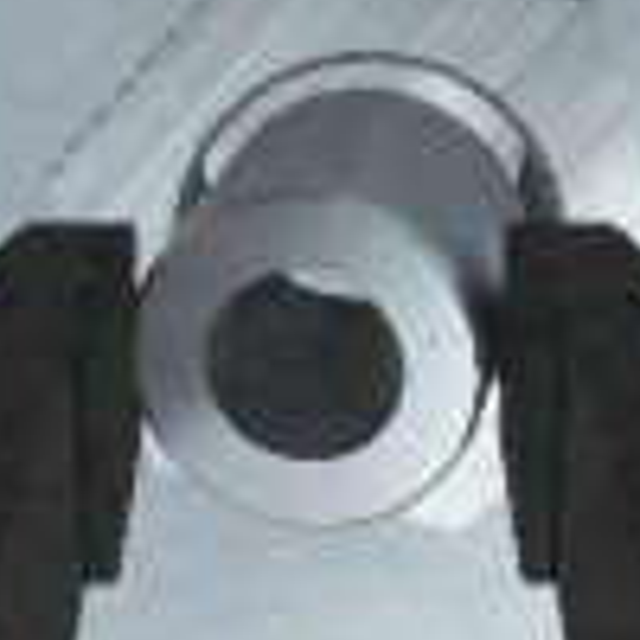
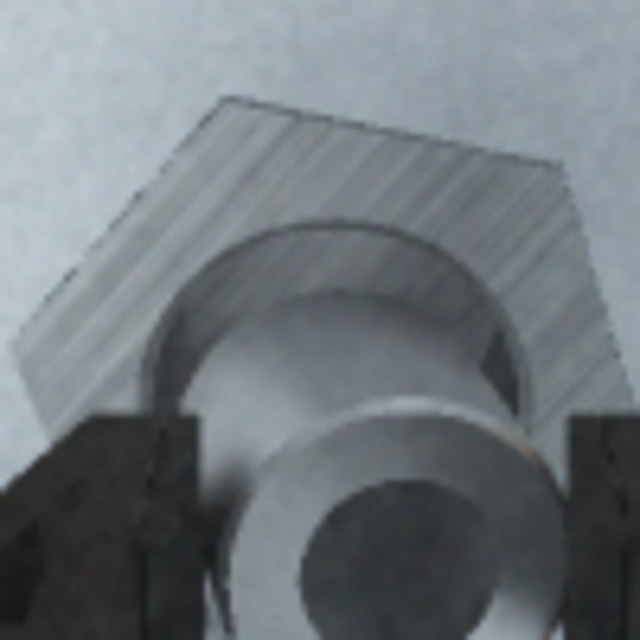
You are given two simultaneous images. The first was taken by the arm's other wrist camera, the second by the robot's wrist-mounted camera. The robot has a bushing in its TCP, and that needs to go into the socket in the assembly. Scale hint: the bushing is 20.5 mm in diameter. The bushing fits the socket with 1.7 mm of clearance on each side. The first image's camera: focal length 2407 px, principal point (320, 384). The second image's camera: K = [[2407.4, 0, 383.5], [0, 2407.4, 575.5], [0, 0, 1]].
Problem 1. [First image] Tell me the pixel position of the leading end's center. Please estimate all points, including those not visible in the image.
(368, 244)
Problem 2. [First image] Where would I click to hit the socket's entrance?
(368, 245)
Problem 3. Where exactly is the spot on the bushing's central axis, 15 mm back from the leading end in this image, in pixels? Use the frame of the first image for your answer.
(324, 327)
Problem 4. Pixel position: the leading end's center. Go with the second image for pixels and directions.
(335, 444)
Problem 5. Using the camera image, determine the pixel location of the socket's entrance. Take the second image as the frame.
(335, 411)
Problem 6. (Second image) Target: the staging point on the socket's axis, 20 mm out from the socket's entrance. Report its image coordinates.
(329, 539)
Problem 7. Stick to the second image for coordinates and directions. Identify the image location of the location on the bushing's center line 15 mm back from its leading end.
(379, 533)
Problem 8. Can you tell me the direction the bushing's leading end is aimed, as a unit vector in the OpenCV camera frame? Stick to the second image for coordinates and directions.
[-0.19, -0.39, 0.90]
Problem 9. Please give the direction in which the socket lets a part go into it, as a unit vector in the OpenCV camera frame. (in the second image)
[0.00, -0.43, 0.90]
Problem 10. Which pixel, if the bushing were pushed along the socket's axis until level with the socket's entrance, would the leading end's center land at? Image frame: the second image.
(336, 426)
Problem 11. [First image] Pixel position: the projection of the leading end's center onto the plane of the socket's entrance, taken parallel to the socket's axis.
(367, 229)
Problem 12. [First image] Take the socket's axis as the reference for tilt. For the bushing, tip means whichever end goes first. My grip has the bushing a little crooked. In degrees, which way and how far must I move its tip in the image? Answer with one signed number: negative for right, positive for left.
11°
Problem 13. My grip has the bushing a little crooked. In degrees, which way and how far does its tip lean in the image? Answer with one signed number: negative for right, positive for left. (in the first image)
-11°
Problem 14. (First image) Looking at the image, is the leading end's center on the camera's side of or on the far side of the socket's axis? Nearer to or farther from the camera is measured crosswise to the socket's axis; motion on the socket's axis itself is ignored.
Camera's side
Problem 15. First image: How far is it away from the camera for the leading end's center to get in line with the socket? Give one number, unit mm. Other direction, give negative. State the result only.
1.1
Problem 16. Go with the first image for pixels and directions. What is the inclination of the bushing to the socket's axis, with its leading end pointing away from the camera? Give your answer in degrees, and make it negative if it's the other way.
-1
